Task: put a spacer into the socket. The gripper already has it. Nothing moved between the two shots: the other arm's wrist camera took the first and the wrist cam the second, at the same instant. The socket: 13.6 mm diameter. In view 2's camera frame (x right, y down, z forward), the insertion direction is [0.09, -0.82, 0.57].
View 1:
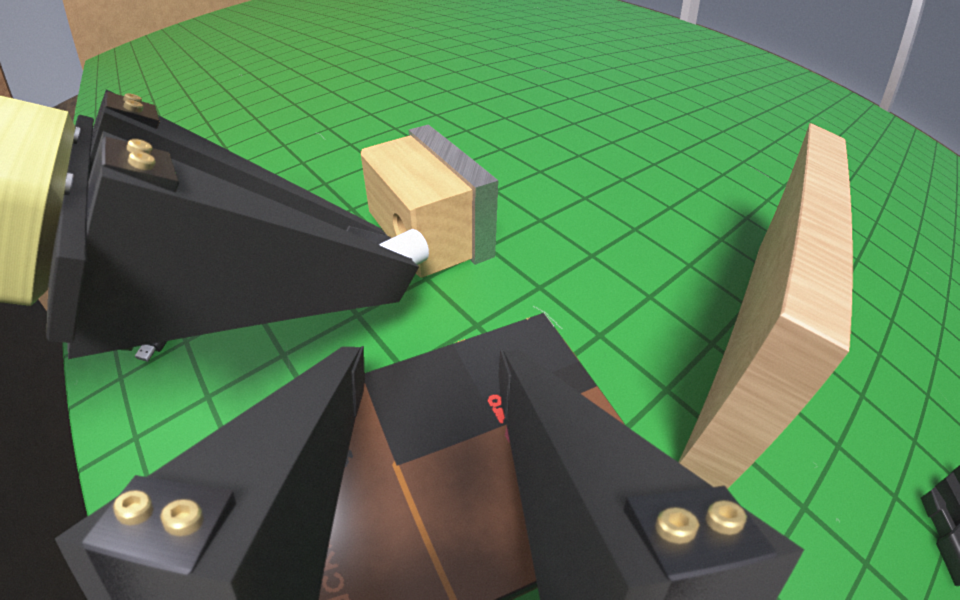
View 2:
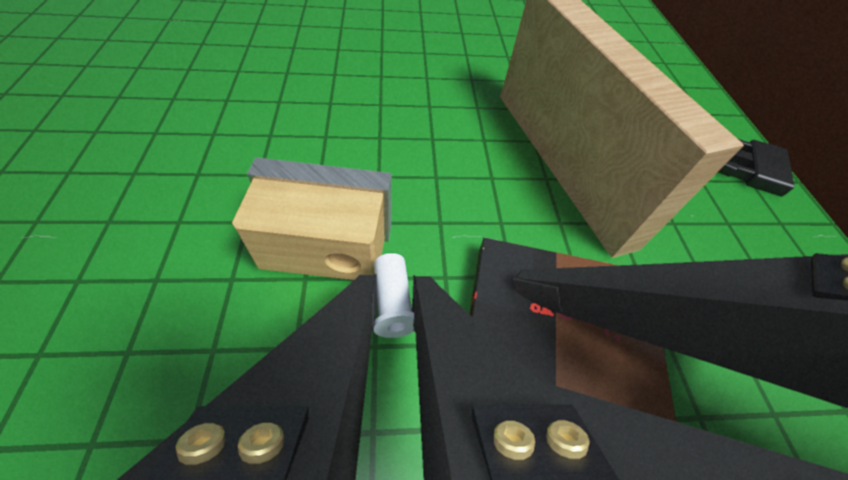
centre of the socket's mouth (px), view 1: (400,231)
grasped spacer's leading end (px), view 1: (417,245)
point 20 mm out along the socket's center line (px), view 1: (357,247)
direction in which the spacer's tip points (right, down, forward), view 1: [0.71, -0.44, 0.54]
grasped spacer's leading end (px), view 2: (389,263)
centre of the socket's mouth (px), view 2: (342,263)
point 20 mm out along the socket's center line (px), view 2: (332,303)
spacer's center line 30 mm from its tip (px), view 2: (397,326)
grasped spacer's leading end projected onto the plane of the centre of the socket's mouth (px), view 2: (389,259)
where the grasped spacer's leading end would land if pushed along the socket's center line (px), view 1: (421,244)
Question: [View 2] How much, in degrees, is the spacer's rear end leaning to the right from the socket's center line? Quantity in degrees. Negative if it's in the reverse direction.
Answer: 13
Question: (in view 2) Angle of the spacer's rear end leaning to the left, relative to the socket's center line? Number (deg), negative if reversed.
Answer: -13
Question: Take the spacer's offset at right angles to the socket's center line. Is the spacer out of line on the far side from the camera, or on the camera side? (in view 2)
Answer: On the camera side, 11.0 mm.
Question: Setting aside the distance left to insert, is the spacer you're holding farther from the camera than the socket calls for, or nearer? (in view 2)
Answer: Nearer
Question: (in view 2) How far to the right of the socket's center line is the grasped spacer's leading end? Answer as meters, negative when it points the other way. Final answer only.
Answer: 0.0198
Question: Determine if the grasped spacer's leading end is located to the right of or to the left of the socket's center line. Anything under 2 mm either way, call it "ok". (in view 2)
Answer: right
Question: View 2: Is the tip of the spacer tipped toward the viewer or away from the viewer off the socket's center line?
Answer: away
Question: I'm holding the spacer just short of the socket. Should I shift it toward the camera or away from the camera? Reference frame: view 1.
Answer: I should shift it away from the camera.
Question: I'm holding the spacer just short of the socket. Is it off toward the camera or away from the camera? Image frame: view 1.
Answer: It's off toward the camera.
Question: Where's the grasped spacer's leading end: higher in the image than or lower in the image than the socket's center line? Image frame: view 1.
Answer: lower
